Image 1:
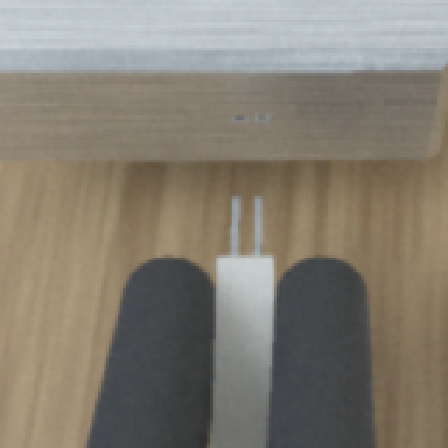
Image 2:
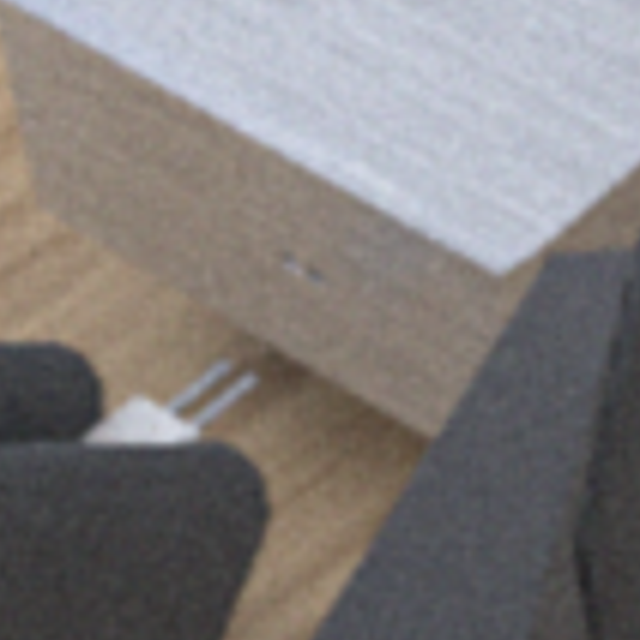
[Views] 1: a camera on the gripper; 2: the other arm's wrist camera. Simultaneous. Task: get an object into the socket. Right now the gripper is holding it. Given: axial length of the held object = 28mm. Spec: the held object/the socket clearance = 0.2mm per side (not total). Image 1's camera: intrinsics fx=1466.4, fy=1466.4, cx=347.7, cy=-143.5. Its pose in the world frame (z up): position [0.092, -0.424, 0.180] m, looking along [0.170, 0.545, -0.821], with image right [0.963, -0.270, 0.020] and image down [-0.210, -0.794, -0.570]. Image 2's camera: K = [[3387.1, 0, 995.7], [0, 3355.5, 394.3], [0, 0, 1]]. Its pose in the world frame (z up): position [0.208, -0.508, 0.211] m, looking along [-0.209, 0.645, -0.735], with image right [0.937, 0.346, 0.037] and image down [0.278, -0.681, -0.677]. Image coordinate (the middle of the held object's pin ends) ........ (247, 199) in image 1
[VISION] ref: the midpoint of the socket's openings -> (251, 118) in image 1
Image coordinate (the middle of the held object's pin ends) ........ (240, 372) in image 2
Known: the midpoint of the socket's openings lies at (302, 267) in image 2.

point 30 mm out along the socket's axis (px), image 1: (244, 393)
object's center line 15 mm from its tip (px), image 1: (244, 332)
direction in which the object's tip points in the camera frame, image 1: [-0.02, -0.82, 0.58]
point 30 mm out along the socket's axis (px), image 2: (6, 507)
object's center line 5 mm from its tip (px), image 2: (194, 411)
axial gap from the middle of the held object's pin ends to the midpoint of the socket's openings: 7.1 mm
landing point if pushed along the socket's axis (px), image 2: (305, 319)
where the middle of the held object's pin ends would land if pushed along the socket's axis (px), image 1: (248, 140)
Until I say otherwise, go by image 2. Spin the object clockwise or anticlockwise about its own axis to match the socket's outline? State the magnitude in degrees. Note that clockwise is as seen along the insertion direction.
Can't tell exactly from this view: somewhere between 28 degrees clockwise and 5 degrees anticlockwise. A closer look or another angle would help.
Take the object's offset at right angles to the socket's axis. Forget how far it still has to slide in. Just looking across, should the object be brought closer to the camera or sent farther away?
closer
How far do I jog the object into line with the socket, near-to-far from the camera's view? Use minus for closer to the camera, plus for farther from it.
-5.1 mm
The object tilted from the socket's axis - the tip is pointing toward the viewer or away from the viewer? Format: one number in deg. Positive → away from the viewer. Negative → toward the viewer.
1
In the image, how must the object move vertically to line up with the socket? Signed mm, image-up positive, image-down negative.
+3.2 mm
